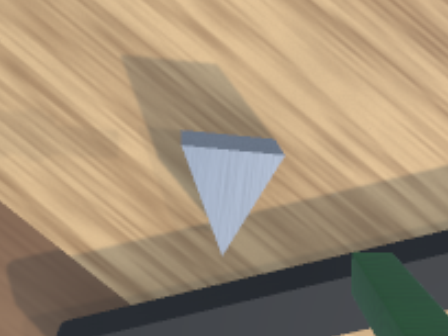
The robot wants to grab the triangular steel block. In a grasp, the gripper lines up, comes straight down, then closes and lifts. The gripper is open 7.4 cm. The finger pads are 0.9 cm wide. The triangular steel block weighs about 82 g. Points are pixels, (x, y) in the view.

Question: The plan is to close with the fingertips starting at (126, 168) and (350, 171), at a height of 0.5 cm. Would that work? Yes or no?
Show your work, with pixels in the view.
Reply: Way in: clear.
The fingers overlap it by 1.5 cm from their tips.
Width at the pads: 2.4 cm
Once gripped, the pads press on it about 25° from head-on.
Weight: about 82 g
Center of mass: (227, 175), 0.1 cm horizontally from the middle of where it's gripped
The pads can hold that.
Answer: Yes
